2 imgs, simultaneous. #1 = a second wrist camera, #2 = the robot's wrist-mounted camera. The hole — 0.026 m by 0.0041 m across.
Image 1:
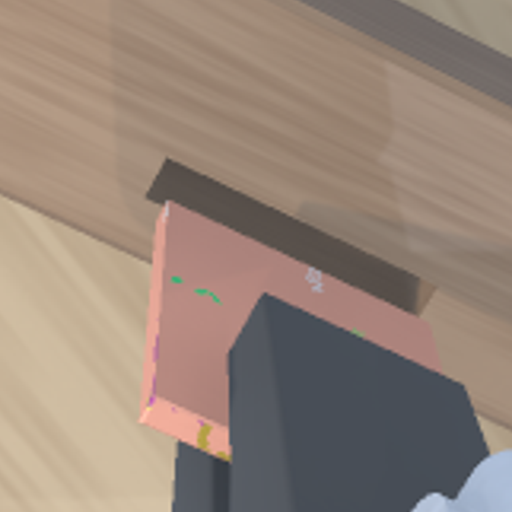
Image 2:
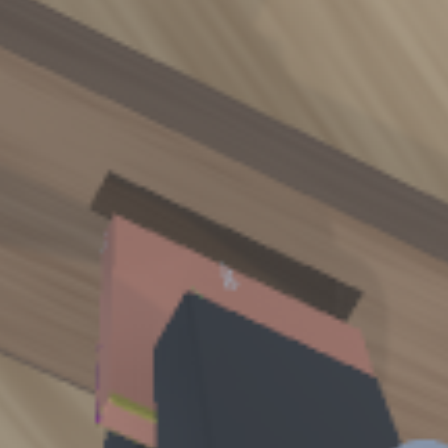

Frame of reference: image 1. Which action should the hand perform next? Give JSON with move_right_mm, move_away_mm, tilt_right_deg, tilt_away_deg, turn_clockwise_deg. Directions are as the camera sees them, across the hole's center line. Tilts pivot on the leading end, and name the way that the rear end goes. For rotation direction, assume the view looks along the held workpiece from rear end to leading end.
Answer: {"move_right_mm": 0.1, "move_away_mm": 0.2, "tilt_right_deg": 0, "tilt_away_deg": 0, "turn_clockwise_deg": 0}

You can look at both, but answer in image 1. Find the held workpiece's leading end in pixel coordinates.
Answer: (294, 271)

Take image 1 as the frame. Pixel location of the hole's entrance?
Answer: (293, 242)

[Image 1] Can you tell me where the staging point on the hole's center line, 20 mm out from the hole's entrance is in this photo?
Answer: (305, 352)

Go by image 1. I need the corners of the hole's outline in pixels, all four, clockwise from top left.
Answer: (166, 156), (438, 286), (414, 324), (144, 197)

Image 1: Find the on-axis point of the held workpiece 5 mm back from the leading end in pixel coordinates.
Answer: (297, 298)

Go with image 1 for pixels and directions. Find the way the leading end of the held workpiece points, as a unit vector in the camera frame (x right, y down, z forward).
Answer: [-0.04, -0.30, 0.95]

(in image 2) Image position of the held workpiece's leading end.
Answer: (233, 282)

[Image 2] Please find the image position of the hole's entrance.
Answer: (227, 251)

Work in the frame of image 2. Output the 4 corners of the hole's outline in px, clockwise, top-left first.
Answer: (108, 170), (364, 292), (342, 328), (87, 209)

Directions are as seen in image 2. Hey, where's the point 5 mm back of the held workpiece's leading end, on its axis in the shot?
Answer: (237, 307)

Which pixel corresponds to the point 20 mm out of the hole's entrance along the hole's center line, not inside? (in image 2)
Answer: (242, 355)

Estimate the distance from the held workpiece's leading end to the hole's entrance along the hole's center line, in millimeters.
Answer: 6.2

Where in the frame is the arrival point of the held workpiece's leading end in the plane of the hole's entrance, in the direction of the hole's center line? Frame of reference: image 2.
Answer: (229, 252)

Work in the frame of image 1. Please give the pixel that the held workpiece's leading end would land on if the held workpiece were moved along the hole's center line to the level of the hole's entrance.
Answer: (291, 240)
